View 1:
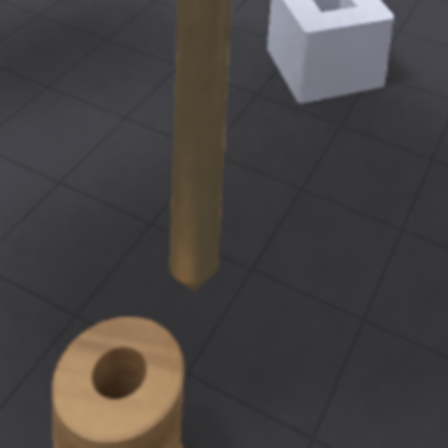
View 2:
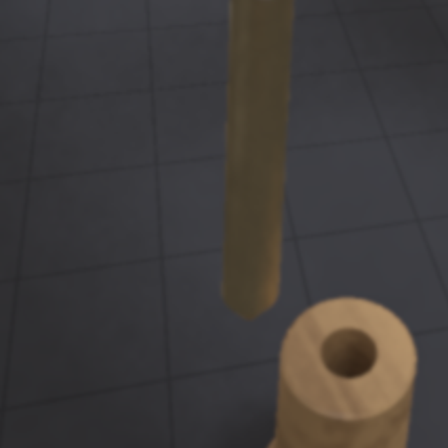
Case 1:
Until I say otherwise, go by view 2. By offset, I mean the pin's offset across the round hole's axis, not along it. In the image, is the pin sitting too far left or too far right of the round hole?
Left
